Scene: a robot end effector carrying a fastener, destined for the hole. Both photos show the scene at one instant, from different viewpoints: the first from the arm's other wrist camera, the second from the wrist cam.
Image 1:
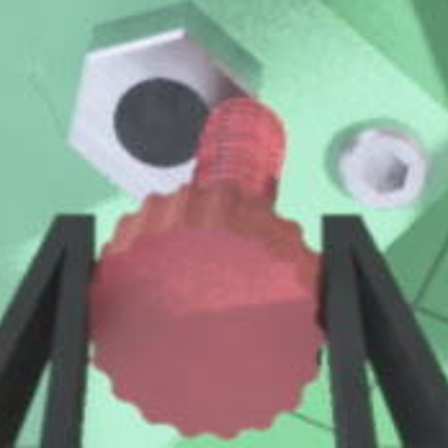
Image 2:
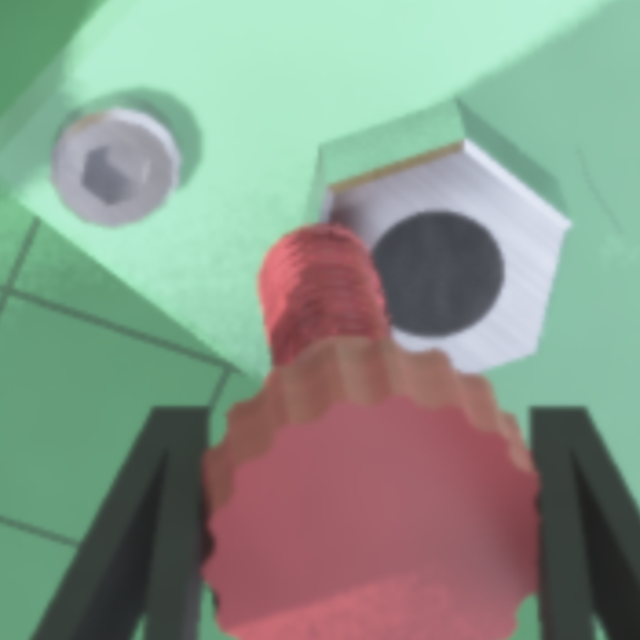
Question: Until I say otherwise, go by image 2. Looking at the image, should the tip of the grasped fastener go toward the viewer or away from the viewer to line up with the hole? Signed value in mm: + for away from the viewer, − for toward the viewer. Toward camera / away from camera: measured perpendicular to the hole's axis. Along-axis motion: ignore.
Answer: +1.3
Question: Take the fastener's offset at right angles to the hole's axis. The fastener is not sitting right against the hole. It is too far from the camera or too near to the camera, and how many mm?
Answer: Too near to the camera, by 1.3 mm.
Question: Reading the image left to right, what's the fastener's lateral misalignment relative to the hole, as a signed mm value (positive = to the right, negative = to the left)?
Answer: -5.8 mm
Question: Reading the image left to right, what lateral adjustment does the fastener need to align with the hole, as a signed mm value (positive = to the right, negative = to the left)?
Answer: +5.8 mm
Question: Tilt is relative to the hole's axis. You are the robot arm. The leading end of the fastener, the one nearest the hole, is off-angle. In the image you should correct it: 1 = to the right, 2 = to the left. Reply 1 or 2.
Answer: 1
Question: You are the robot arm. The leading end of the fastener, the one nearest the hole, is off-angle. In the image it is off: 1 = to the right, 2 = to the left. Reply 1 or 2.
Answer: 2
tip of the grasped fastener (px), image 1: (245, 134)
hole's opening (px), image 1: (162, 123)
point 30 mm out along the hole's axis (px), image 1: (105, 409)
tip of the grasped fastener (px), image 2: (316, 275)
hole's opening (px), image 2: (435, 274)
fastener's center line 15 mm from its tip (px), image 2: (355, 452)
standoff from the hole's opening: 0.3 mm
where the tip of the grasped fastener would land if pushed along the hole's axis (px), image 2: (315, 271)
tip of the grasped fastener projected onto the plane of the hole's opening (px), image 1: (246, 132)
